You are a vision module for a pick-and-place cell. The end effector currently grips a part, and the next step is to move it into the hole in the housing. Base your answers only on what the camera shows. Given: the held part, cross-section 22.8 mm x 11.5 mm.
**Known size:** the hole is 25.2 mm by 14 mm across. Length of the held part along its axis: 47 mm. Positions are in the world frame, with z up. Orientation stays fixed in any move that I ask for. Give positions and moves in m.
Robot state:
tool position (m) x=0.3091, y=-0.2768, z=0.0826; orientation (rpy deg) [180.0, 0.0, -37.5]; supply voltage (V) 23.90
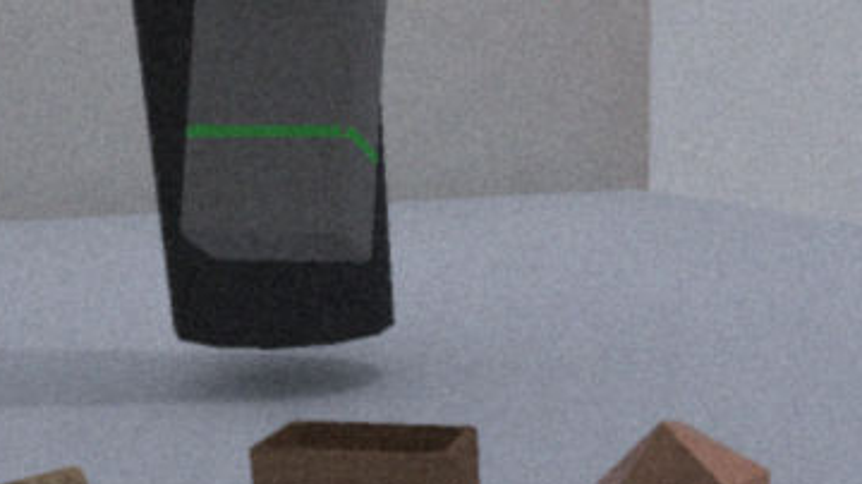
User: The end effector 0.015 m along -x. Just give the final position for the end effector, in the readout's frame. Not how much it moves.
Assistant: x=0.2941, y=-0.2768, z=0.0826
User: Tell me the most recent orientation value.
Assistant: [180.0, 0.0, -37.5]
